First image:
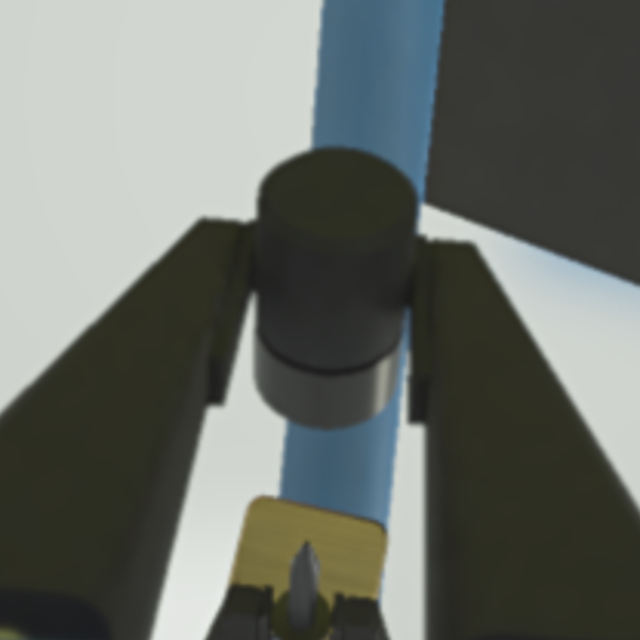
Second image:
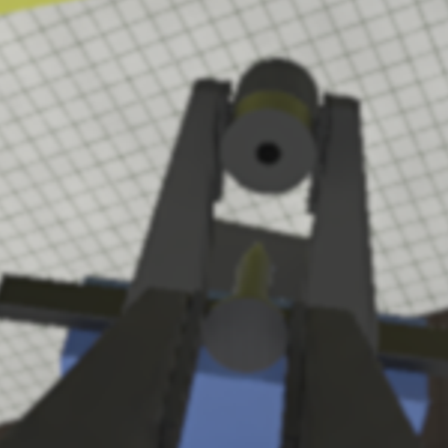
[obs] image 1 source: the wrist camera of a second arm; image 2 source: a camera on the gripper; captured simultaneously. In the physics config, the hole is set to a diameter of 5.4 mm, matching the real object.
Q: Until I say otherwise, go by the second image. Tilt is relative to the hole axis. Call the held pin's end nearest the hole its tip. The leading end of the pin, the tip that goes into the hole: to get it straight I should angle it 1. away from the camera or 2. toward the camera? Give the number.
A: 2

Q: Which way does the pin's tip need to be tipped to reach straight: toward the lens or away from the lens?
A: Toward the lens, by 3.8°.

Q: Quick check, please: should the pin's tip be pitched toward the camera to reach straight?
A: Yes

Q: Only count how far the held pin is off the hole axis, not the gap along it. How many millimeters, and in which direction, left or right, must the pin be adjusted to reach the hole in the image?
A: 1 mm, left

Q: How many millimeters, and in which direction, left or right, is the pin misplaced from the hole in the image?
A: 1 mm, right

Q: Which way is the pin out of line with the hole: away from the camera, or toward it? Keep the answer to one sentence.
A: It is out of line toward the camera.

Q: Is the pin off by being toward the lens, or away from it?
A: Toward the lens, 11 mm.
